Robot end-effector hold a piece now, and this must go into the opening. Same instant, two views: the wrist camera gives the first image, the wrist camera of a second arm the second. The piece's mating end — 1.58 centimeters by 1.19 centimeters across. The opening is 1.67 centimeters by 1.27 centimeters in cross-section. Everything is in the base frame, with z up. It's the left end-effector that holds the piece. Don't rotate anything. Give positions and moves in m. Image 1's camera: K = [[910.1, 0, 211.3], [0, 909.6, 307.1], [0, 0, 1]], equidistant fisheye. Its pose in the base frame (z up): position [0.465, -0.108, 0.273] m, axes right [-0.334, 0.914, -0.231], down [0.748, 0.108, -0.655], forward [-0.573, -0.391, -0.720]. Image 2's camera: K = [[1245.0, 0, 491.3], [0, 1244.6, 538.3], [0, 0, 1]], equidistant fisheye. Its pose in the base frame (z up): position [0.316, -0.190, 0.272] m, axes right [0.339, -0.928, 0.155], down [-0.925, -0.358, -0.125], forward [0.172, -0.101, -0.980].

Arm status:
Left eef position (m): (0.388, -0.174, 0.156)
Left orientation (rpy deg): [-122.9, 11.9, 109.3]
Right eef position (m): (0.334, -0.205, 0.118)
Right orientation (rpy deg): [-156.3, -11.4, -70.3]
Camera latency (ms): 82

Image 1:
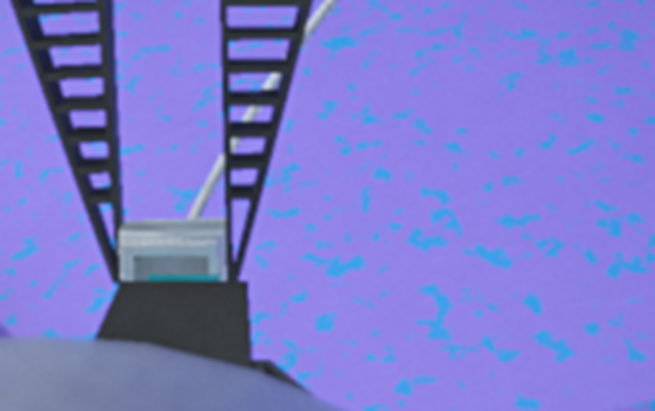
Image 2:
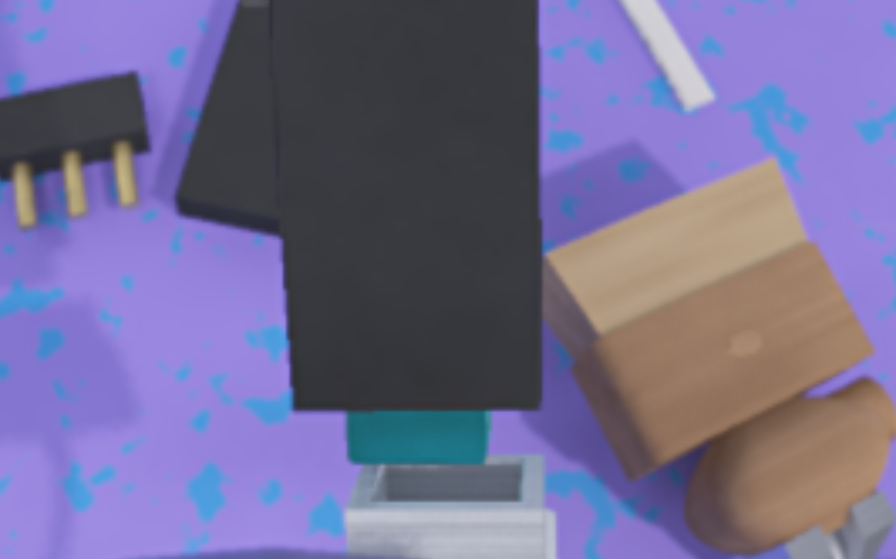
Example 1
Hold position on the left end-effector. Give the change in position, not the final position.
(0.000, 0.000, 0.000)
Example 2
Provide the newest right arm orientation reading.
[-156.3, -11.4, -70.3]
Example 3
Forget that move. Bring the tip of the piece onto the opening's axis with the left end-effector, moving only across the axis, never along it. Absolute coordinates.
(0.388, -0.177, 0.159)
